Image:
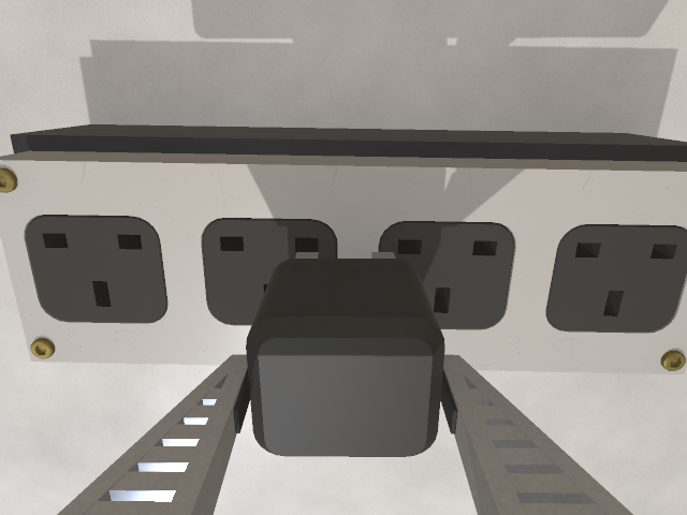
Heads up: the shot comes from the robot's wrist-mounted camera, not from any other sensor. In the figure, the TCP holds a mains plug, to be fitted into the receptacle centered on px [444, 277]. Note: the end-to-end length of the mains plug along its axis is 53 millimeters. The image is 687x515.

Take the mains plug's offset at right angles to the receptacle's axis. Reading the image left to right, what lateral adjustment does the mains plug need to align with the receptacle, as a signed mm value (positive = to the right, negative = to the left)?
+29.5 mm
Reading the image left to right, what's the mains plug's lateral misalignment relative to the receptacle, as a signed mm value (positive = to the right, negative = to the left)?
-29.5 mm
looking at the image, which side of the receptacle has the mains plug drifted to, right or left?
left
